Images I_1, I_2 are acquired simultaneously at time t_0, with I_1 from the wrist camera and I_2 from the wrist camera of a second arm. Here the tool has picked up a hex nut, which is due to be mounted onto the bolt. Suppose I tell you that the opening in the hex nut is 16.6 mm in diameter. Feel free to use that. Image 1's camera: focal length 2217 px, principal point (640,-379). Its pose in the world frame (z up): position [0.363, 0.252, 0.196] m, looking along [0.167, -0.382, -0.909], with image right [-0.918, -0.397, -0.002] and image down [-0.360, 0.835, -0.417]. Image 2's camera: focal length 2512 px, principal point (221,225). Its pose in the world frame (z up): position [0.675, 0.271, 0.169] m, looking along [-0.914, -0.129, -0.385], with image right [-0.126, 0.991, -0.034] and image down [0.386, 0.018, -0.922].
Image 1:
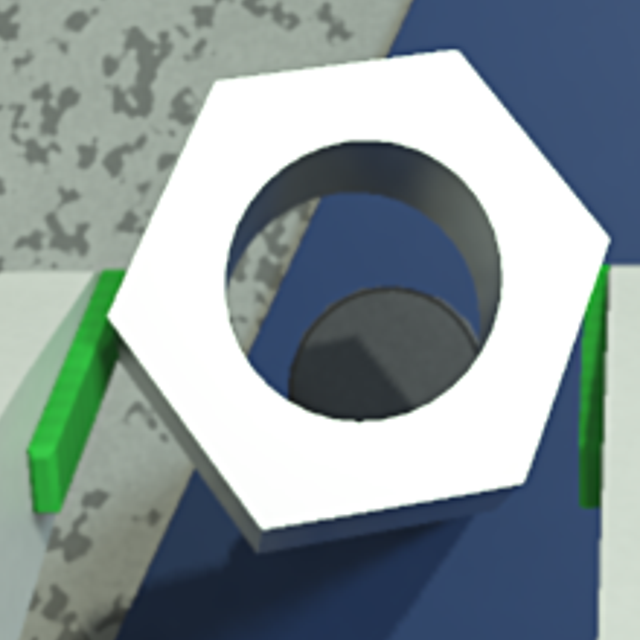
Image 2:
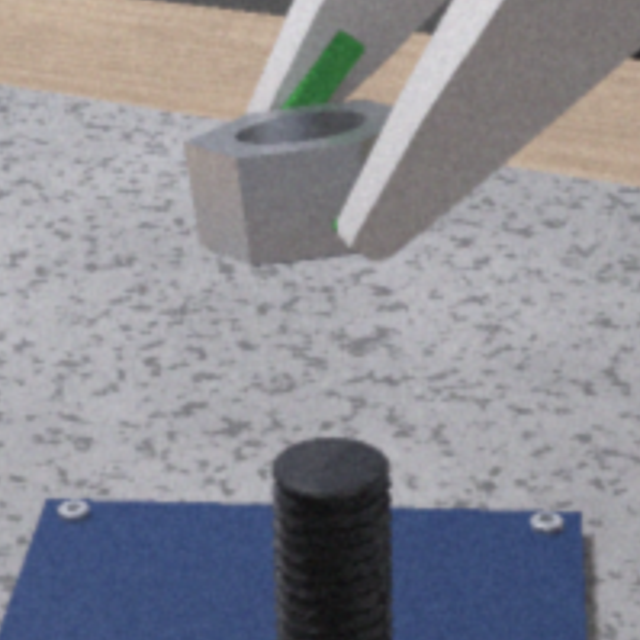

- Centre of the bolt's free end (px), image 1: (385,388)
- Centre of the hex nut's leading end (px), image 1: (351,321)
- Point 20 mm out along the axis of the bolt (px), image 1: (354,358)
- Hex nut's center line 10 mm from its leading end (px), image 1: (361,289)
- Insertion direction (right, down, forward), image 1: [0.00, 0.42, 0.91]
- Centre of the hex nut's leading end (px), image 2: (316,233)
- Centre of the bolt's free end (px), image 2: (330,462)
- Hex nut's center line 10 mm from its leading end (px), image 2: (305,155)
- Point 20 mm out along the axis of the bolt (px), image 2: (328,322)
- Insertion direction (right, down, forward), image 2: [0.03, 0.92, 0.38]
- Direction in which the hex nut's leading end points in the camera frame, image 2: [0.14, 0.96, 0.24]
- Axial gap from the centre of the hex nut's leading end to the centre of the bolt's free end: 31.9 mm
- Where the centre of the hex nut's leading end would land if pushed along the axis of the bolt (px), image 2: (321,460)
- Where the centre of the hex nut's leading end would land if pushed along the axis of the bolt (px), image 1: (401,375)

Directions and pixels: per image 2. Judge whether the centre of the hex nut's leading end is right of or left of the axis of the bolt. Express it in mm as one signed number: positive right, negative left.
-1.2

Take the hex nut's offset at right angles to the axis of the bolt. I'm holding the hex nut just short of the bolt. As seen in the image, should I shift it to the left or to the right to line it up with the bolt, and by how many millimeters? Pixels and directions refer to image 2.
To the right, 1.2 mm

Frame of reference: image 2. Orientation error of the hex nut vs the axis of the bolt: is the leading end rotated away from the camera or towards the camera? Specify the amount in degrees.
Towards, 8°

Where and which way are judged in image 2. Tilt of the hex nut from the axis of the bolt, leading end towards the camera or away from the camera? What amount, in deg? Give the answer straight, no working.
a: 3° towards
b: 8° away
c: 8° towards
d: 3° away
c

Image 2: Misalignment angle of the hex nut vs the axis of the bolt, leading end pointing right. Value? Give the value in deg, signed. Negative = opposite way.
7

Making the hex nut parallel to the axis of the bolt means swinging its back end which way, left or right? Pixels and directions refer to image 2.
Right

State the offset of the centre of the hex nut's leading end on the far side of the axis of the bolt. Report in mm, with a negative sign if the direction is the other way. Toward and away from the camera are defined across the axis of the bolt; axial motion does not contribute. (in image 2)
0.8

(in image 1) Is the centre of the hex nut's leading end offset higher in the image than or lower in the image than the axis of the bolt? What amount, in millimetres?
Higher, 0.9 mm

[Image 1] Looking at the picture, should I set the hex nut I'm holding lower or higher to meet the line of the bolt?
lower
